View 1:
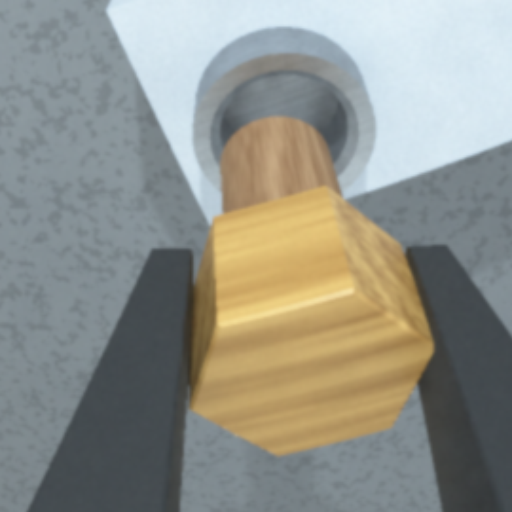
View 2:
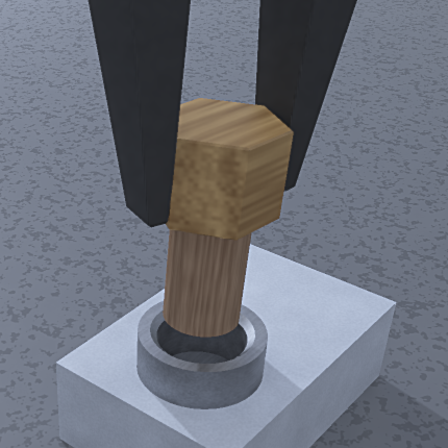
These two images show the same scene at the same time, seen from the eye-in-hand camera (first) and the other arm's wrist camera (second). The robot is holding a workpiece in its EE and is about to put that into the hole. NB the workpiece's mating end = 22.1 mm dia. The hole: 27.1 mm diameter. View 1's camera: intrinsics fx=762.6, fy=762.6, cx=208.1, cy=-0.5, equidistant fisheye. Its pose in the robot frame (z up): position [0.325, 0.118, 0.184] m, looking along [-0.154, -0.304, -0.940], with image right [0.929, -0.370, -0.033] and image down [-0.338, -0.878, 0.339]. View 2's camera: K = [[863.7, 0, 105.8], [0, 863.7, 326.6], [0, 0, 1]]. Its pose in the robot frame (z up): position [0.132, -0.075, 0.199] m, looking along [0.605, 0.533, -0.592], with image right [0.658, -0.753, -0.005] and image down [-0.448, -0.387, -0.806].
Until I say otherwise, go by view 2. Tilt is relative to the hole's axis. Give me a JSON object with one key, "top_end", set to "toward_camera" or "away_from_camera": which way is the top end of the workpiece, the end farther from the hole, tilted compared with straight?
{"top_end": "away_from_camera"}

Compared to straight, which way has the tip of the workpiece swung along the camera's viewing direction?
Toward the camera

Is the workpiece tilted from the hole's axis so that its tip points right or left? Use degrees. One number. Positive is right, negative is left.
-2

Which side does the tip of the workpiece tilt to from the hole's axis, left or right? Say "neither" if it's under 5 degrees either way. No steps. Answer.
neither

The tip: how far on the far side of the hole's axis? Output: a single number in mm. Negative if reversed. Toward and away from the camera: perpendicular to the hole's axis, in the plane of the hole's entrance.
-2.8

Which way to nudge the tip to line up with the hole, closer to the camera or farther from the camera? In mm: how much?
2.8 mm farther
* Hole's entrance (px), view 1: (284, 137)
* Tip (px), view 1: (275, 165)
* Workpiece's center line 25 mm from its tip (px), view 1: (288, 240)
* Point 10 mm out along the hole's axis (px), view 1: (287, 163)
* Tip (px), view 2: (200, 315)
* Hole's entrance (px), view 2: (202, 331)
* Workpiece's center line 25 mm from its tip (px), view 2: (209, 238)
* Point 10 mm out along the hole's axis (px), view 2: (204, 303)
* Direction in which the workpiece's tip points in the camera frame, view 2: [-0.03, 0.82, 0.57]
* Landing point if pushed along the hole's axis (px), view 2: (199, 336)
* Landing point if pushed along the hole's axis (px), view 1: (273, 145)
